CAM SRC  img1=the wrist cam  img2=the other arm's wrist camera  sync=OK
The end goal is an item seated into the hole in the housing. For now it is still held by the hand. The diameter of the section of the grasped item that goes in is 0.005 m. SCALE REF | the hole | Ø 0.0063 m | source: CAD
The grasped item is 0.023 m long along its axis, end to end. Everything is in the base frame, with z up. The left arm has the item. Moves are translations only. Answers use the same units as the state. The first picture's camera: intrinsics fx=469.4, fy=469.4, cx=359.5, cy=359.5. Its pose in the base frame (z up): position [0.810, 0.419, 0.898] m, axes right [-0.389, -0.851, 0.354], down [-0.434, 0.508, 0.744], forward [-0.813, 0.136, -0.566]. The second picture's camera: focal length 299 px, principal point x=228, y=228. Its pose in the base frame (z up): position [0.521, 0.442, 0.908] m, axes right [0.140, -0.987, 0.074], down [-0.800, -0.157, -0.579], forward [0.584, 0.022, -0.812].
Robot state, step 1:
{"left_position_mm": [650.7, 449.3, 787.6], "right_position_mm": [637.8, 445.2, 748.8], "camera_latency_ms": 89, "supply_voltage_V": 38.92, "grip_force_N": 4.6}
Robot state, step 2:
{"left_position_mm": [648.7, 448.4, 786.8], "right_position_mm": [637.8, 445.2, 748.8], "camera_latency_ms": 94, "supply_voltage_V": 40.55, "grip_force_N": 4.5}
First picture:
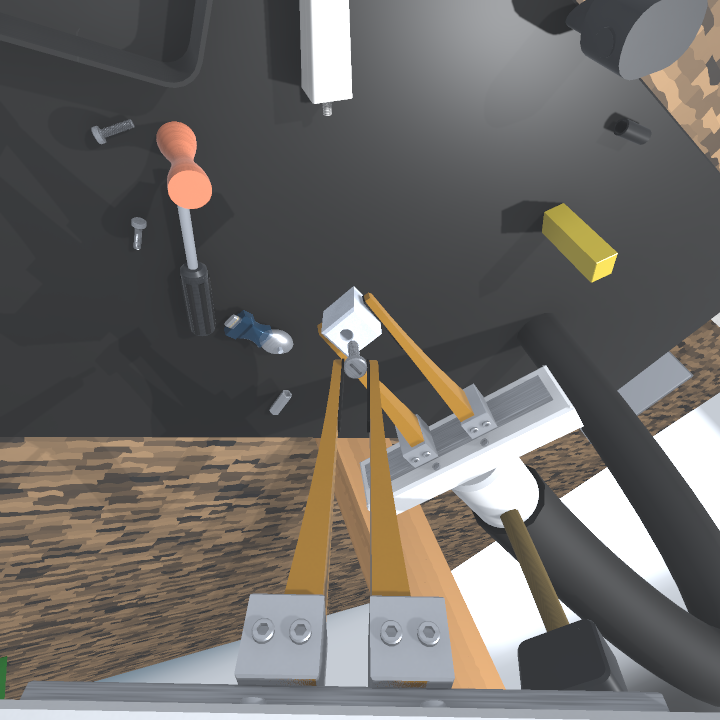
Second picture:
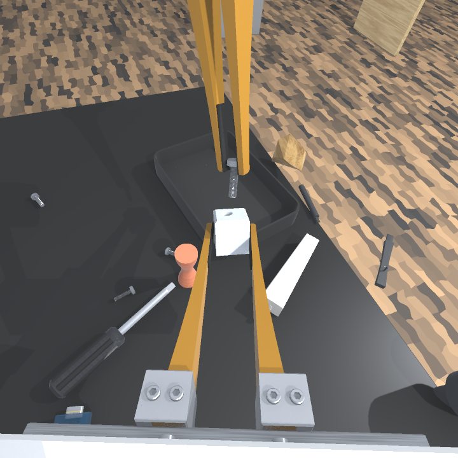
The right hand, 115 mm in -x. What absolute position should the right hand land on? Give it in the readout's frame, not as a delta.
[522.8, 445.2, 748.8]
